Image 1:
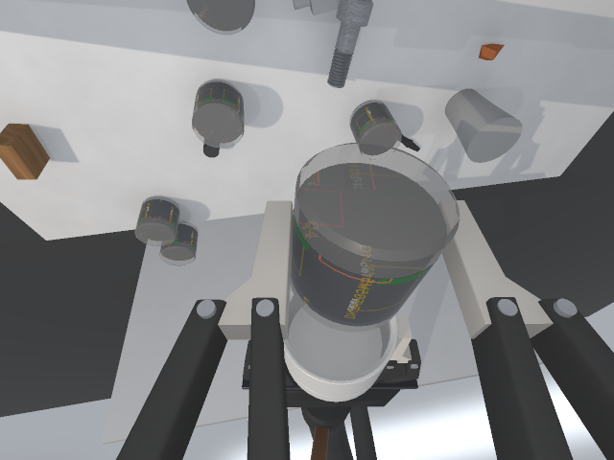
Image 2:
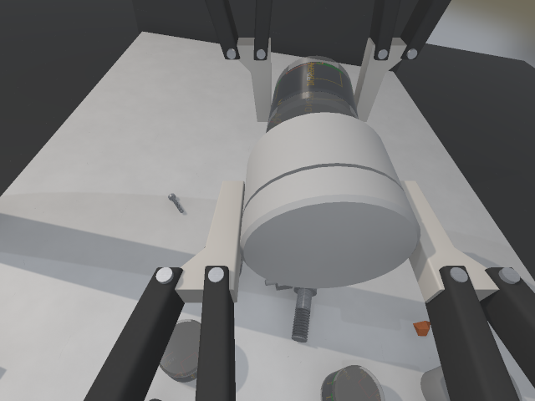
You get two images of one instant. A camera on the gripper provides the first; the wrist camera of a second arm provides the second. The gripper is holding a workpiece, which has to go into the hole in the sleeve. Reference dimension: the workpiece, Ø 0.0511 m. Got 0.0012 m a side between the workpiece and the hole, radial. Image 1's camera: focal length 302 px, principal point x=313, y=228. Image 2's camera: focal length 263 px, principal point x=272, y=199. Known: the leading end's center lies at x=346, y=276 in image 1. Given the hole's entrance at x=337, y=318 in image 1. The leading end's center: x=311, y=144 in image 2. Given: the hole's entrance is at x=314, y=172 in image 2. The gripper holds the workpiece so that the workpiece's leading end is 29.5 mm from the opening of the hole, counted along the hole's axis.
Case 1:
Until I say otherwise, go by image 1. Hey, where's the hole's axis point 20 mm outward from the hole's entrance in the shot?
x=340, y=300
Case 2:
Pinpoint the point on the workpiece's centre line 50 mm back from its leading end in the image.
x=376, y=196
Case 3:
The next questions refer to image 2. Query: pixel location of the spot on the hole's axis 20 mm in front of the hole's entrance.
x=310, y=144
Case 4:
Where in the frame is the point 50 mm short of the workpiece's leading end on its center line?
x=312, y=97
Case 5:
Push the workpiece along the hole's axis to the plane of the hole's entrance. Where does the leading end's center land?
x=318, y=183
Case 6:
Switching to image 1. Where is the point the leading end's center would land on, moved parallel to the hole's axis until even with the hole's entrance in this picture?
x=341, y=305
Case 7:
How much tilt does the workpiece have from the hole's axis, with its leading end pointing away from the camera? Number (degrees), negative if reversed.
-1
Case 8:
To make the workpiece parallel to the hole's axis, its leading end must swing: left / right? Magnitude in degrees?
Right, 6 deg
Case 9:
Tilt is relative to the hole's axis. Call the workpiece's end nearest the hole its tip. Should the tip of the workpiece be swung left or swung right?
It should be swung right.
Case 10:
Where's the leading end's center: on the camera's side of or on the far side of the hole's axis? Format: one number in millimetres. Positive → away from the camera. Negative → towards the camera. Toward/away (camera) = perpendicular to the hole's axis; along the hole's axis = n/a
7.2
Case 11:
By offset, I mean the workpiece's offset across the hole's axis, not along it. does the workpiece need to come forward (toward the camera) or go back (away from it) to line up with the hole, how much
forward, 7.2 mm
